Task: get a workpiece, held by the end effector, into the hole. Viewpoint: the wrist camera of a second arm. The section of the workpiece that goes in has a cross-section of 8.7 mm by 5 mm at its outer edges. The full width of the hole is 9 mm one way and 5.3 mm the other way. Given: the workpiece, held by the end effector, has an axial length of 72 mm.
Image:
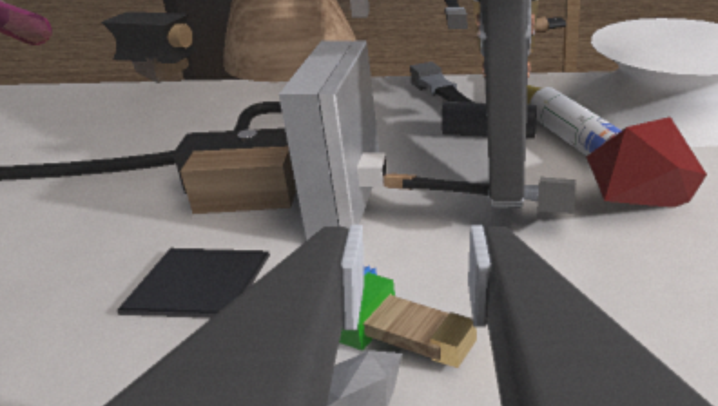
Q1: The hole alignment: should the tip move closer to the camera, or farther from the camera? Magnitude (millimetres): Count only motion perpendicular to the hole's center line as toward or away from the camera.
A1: Unclear from this view: probably between 10.0 mm closer and 5.0 mm farther. A closer look or another angle would help.
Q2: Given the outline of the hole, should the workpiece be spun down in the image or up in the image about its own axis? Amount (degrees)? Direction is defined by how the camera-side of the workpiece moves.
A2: Hard to tell from this view: somewhere between 1° up and 36° down. A closer look or another angle would help.
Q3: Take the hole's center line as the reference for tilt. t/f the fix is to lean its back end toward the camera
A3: false
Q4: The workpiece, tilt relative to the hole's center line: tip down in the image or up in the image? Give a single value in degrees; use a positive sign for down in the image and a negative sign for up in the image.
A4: -5
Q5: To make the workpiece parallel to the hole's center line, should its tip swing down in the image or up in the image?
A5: down
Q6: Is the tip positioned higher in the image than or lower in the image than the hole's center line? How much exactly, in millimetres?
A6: lower, 4.1 mm
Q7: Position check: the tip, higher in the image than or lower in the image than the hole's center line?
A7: lower
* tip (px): [385, 180]
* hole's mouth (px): [384, 169]
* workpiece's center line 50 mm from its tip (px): [516, 191]
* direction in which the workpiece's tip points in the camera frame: [-0.99, -0.08, 0.09]
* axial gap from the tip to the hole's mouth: 0.5 mm
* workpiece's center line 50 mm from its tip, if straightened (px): [517, 180]
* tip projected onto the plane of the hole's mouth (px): [384, 180]
